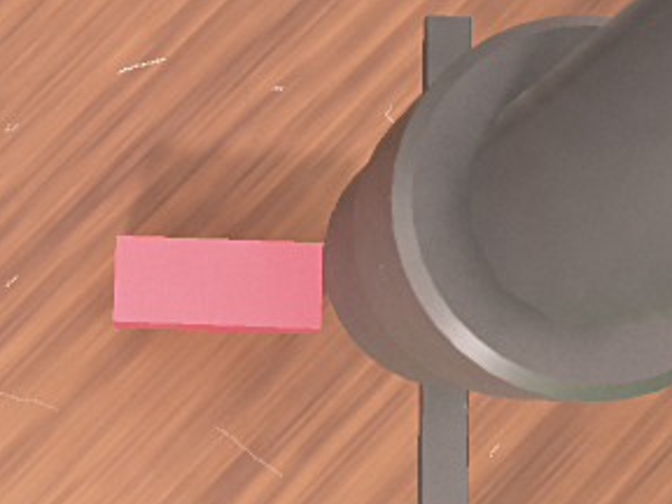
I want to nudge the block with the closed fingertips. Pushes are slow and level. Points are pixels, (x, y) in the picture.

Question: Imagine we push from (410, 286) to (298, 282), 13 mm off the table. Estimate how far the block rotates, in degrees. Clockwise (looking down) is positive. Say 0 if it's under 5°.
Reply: 0
